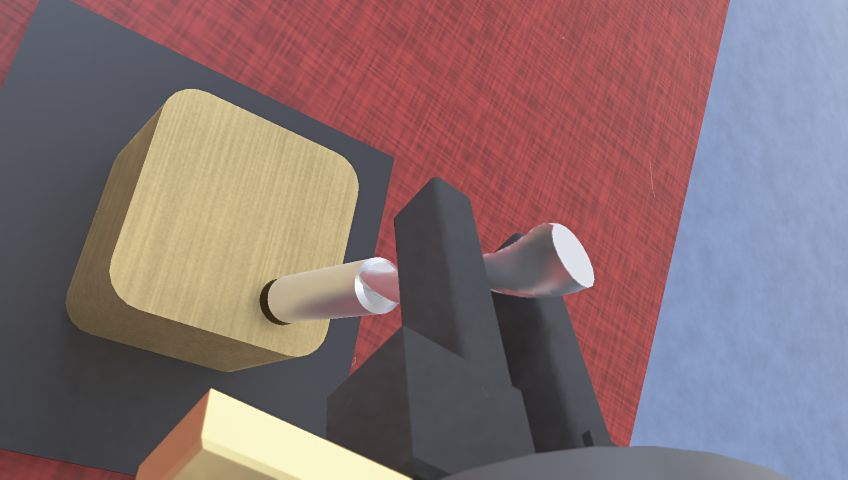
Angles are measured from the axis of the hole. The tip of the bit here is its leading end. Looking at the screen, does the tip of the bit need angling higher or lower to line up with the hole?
Lower

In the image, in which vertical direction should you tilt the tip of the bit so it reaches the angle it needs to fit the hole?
Down

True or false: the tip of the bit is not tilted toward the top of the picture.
False
